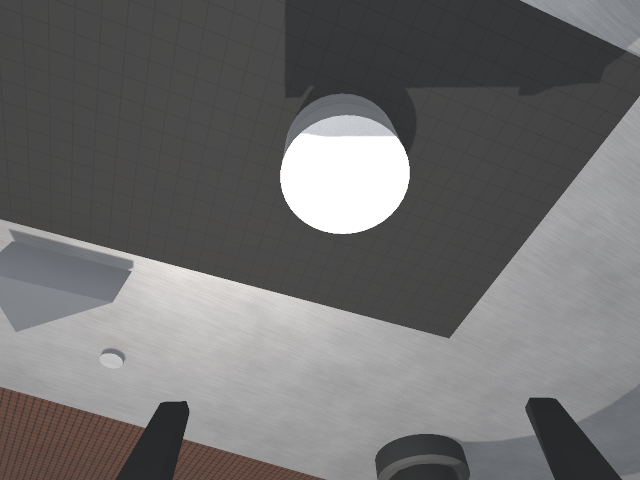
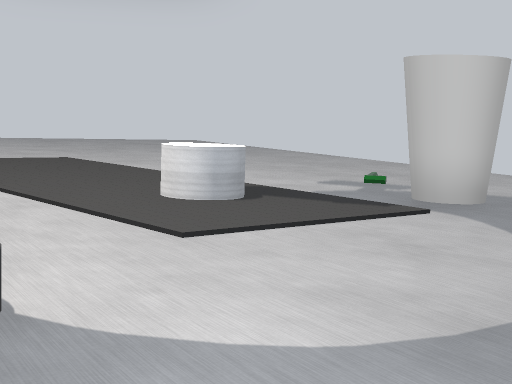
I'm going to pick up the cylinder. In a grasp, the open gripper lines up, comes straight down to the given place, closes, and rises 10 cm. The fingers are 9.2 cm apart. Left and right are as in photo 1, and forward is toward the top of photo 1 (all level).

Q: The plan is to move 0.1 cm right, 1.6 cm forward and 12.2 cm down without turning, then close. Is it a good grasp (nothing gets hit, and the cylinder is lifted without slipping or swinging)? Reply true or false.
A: true

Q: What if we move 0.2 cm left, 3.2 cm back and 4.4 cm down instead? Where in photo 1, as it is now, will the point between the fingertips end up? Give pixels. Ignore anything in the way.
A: [339, 353]

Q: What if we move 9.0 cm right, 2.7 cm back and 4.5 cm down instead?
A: [567, 342]
